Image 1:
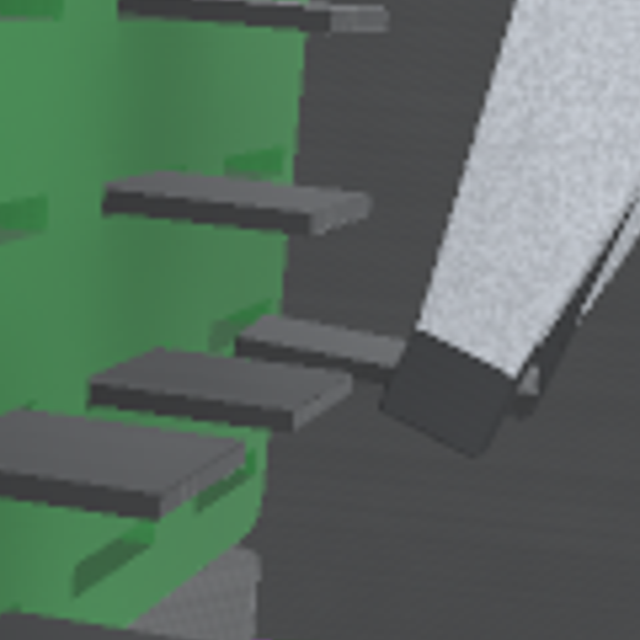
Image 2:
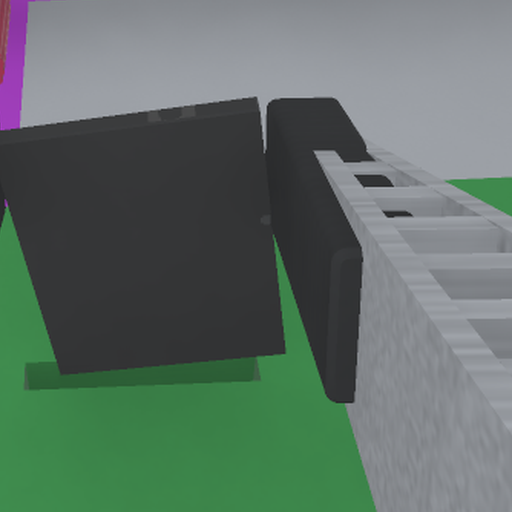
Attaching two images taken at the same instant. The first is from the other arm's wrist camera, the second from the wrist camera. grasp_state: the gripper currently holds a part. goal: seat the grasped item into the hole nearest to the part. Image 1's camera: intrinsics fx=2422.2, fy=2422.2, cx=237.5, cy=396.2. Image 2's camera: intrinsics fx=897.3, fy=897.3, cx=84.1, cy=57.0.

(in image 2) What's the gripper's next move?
Tilt the part's back end 8 degrees right and 4 degrees closer to the camera, pivoting on its leading end. Roll it 2 degrees counterclockwise, as seen from its back end. Move the part 3.3 mm left. Then guide it straight in.
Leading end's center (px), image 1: [248, 333]
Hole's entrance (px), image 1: [240, 325]
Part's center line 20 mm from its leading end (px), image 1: [427, 368]
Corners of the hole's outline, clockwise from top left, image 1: [210, 324], [271, 297], [268, 326], [207, 355]
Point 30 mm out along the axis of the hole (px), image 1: [505, 359]
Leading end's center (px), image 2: [171, 357]
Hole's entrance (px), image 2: [141, 371]
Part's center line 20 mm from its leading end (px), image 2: [142, 220]
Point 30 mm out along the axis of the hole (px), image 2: [136, 171]
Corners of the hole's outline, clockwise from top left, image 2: [25, 362], [255, 353], [261, 380], [23, 390]
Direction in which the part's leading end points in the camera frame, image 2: [0.19, 0.83, 0.52]
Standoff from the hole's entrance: 1.9 mm
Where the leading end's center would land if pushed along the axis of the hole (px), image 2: [171, 368]
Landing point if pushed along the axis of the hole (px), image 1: [232, 331]
